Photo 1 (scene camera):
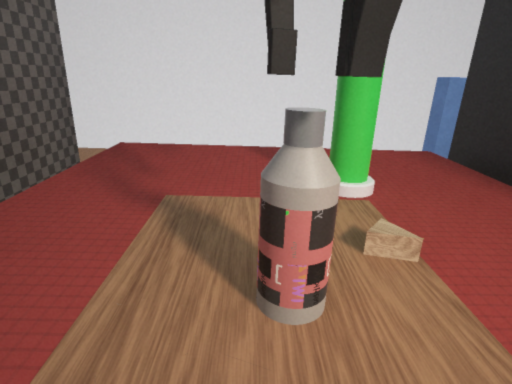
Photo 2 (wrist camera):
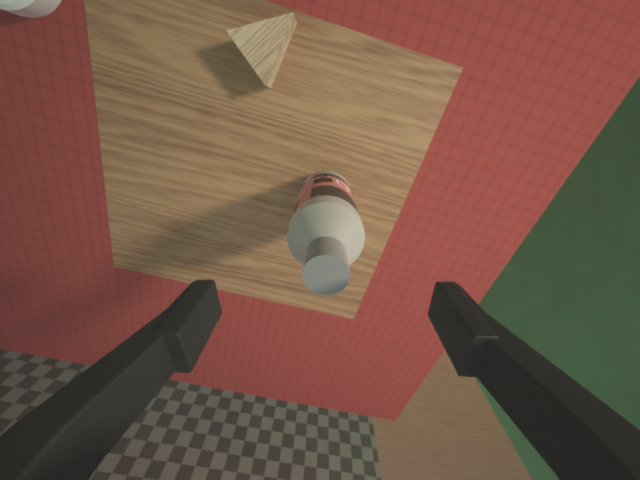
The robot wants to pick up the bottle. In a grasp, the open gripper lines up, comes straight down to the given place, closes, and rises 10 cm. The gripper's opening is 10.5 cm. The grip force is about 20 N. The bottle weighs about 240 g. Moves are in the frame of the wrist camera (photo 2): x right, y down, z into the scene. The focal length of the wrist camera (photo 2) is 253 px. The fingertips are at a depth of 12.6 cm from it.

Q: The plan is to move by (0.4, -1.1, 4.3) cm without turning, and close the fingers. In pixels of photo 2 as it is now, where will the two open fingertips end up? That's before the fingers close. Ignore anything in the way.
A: (250, 265) and (408, 266)

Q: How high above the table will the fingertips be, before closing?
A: 13.7 cm

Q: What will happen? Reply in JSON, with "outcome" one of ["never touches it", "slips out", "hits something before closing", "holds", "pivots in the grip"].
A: {"outcome": "holds"}

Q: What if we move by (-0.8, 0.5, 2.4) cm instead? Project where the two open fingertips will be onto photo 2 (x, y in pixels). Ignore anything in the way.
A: (220, 297) and (399, 298)

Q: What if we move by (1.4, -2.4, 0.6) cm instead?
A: (251, 248) and (453, 250)
